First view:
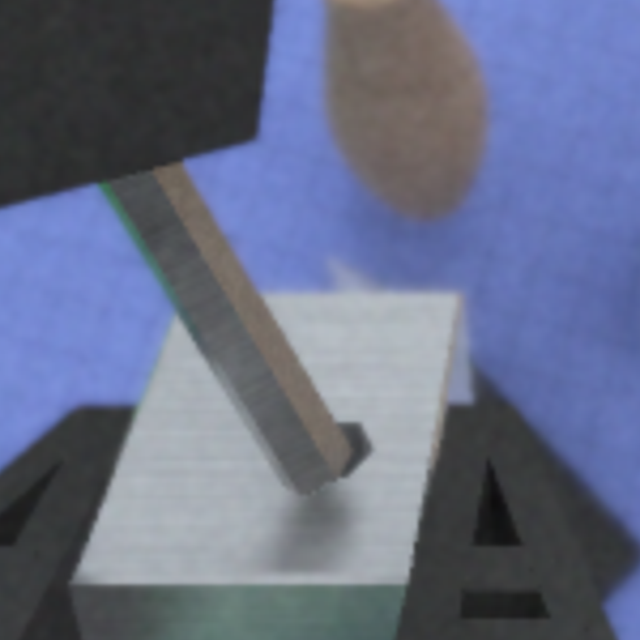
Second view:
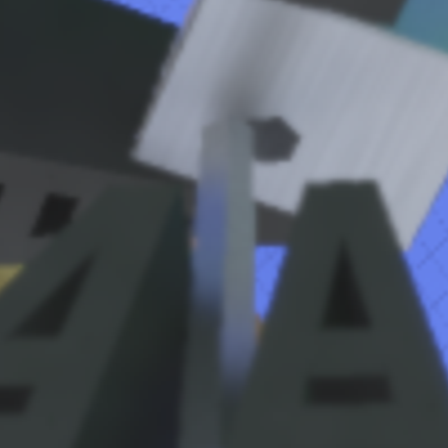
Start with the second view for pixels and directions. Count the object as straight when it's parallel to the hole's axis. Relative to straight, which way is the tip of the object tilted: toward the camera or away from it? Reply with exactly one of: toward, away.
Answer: away
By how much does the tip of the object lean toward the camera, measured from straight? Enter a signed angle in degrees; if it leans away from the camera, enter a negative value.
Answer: -20°
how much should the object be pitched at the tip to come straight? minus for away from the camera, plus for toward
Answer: +20°
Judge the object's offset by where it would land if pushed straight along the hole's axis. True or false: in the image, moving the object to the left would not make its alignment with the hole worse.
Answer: False
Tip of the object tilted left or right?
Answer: Left
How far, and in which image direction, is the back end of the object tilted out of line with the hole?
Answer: 6° to the right
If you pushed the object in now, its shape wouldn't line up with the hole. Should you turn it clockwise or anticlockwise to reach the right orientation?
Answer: Turn it clockwise.
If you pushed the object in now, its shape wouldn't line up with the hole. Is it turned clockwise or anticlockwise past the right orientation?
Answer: It's turned anticlockwise past it.
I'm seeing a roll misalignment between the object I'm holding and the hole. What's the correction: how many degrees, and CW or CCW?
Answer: 16° CW
